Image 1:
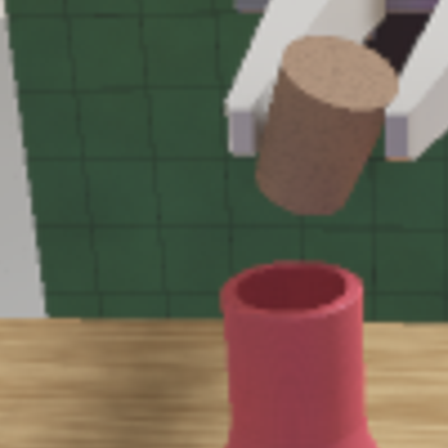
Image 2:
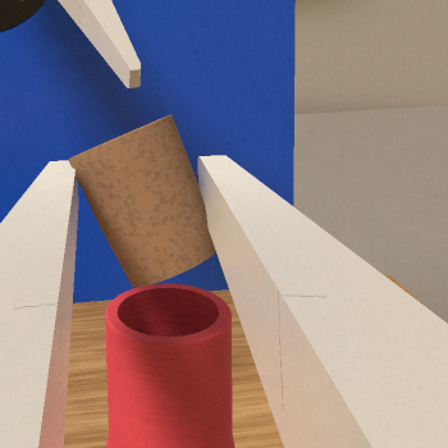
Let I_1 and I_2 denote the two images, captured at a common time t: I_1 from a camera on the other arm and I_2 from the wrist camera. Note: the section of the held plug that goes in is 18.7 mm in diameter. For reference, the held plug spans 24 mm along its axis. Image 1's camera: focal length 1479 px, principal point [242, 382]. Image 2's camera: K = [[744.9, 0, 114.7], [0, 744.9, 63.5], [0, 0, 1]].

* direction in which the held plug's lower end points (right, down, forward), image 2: [0.39, 0.92, -0.08]
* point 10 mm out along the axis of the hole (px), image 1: [288, 233]
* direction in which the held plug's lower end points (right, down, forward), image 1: [-0.24, 0.67, 0.70]
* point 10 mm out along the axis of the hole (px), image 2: [167, 261]
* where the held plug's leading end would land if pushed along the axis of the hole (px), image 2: [176, 342]
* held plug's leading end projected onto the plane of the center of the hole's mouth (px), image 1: [305, 260]

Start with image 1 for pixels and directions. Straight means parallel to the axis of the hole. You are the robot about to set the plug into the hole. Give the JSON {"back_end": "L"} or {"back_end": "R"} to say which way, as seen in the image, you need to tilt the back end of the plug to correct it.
{"back_end": "L"}

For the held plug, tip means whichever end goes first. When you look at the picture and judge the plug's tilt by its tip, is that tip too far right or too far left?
The tip is too far left.

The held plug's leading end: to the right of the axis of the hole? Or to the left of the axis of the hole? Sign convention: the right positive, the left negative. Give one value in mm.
2.6

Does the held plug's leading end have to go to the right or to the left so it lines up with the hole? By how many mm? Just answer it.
left, 2.6 mm

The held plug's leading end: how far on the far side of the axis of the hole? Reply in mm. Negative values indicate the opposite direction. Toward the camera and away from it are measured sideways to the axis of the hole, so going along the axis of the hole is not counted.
11.5

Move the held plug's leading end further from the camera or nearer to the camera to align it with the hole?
nearer
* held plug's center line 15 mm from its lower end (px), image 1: [325, 115]
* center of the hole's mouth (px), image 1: [291, 287]
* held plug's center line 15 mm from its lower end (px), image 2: [140, 184]
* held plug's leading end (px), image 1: [301, 184]
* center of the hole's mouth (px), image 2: [167, 310]
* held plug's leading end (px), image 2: [174, 265]

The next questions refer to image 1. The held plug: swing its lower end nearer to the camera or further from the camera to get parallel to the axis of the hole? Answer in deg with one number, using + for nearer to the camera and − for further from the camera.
19

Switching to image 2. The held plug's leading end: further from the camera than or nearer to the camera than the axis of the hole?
nearer

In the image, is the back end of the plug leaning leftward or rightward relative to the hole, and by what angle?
Leftward, 23°

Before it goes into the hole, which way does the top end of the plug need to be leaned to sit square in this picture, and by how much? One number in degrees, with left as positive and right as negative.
-23°
